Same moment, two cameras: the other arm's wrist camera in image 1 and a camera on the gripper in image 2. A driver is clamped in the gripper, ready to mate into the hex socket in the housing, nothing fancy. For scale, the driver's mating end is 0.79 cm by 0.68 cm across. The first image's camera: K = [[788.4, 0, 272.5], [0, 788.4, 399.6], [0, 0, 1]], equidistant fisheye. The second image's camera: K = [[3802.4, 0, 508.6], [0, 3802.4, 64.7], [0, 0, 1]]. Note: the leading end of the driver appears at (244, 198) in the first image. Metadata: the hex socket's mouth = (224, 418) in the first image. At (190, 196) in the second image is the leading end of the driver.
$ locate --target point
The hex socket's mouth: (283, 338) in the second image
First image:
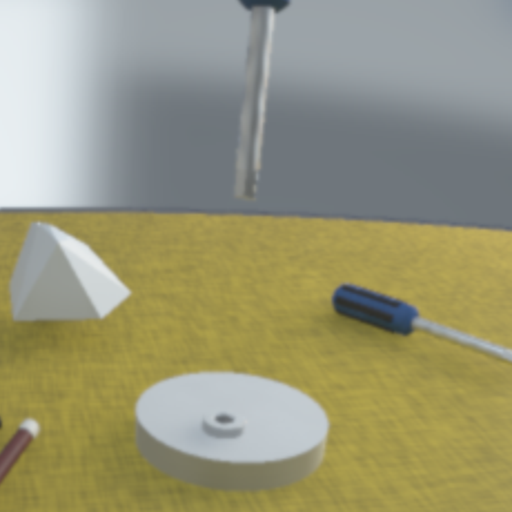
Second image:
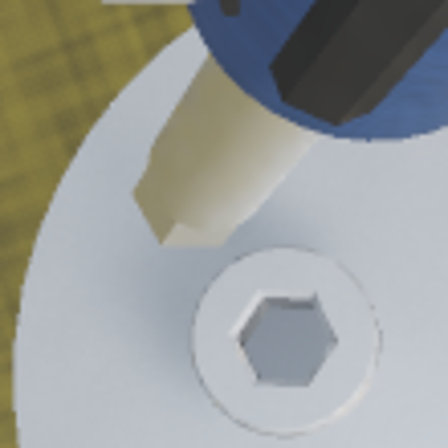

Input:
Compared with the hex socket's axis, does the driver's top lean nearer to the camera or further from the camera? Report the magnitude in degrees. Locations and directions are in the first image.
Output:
Further, 12°
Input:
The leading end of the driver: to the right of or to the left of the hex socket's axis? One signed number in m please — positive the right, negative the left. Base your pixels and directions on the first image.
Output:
-0.0006
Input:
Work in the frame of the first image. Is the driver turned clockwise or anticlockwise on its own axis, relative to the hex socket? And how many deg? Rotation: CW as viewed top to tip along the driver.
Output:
Anticlockwise, 3°
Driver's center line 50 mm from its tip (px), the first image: (258, 57)
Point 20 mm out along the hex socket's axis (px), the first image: (228, 371)
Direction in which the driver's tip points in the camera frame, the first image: [-0.09, 0.97, 0.23]
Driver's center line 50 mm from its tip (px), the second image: (303, 41)
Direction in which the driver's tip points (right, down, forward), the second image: [-0.20, 0.20, 0.96]
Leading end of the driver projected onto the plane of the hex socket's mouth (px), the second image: (278, 332)
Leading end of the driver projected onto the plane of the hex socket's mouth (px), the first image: (222, 418)
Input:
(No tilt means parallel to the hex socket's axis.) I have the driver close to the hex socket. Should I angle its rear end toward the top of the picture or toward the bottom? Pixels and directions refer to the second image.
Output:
Bottom
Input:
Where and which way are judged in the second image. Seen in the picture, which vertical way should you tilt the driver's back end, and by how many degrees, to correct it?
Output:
Down, 2°
